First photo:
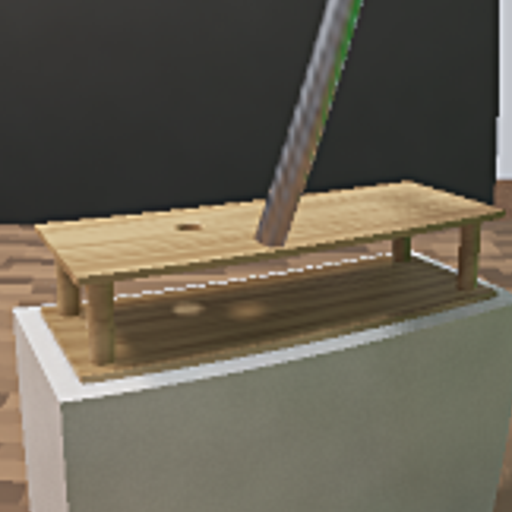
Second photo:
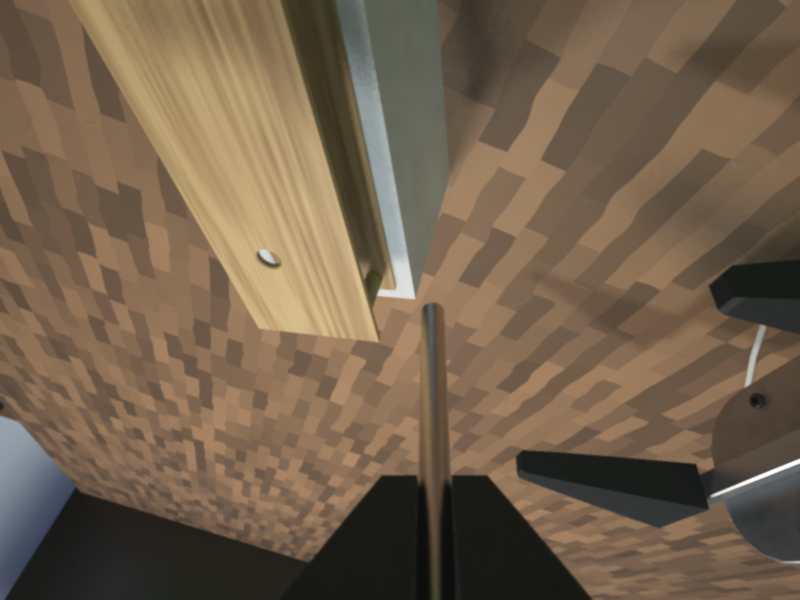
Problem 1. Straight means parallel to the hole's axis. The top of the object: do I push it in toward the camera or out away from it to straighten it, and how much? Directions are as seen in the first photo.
Out away from the camera, 6 degrees

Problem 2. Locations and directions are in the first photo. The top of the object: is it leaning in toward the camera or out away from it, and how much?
In toward the camera, 6 degrees

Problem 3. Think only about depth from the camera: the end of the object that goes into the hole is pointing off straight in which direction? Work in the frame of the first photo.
Away from the camera

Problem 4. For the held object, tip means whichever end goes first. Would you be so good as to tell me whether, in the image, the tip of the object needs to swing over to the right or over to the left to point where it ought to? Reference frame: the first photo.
It needs to swing 16° over to the right.

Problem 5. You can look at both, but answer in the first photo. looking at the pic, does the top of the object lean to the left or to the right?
right

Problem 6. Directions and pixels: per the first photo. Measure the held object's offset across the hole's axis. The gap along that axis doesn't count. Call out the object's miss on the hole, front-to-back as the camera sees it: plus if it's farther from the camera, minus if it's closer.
-39.7 mm

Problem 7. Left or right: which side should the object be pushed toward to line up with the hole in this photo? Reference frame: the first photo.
left

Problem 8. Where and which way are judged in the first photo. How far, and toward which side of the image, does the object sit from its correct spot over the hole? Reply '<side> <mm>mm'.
right 14.5mm

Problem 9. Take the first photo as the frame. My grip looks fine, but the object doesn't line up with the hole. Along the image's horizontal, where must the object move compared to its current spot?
To the left of it.
